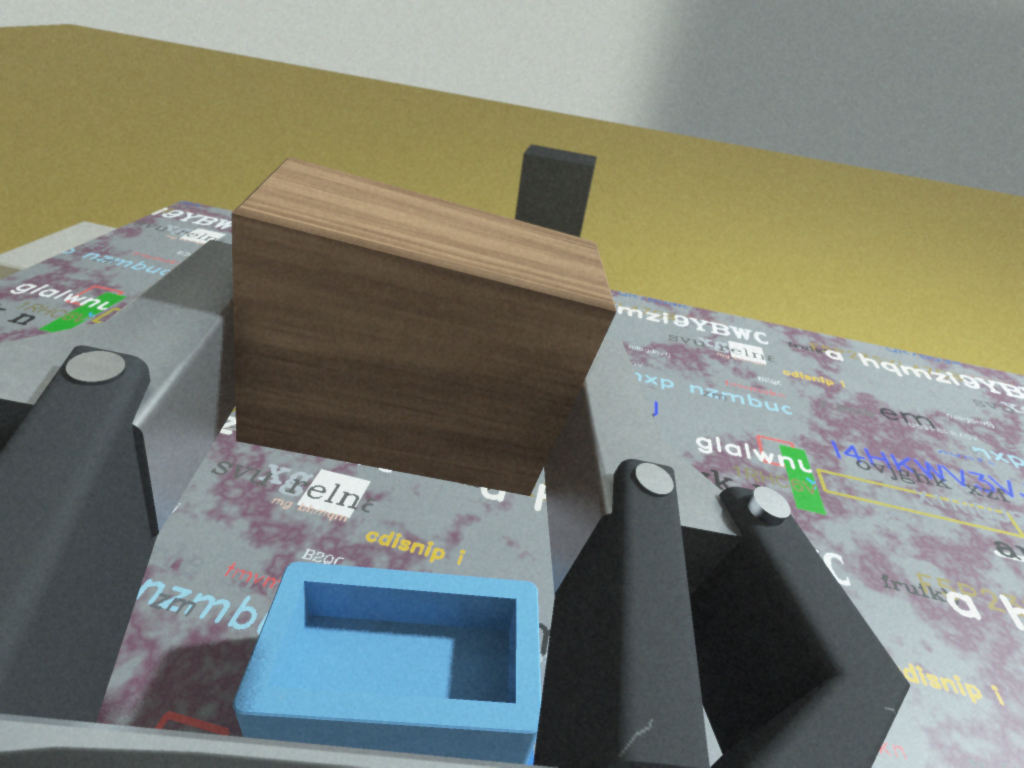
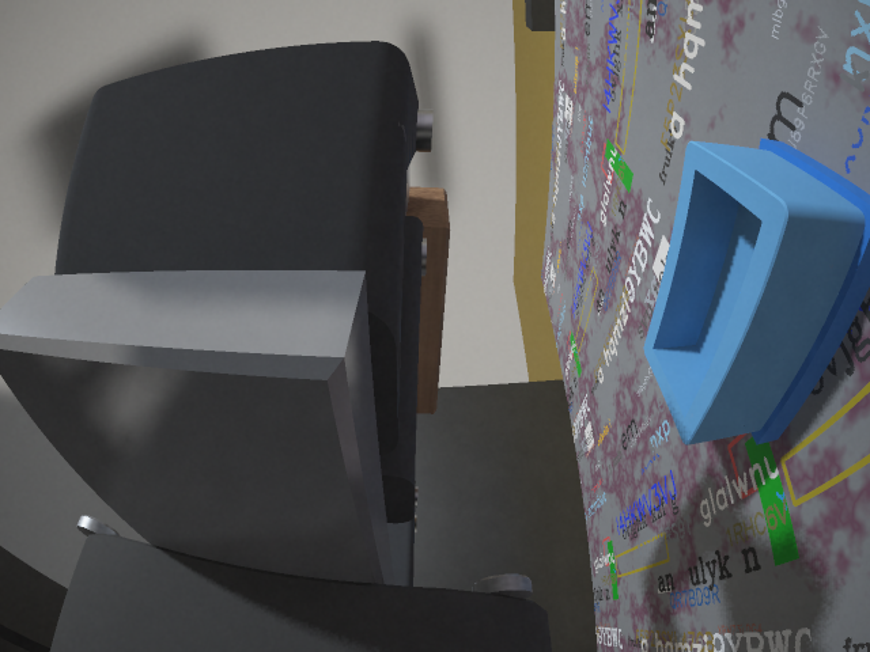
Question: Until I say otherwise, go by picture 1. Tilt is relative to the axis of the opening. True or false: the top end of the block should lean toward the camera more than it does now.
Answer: False
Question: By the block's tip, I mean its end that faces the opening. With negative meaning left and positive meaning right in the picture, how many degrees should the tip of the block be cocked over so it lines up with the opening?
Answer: 8°
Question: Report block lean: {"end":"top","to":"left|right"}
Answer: {"end":"top","to":"right"}
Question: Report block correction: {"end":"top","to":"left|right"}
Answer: {"end":"top","to":"left"}
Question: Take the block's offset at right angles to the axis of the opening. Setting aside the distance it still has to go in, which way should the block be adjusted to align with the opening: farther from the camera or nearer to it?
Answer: Nearer
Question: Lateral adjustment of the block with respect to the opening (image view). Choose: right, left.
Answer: Right
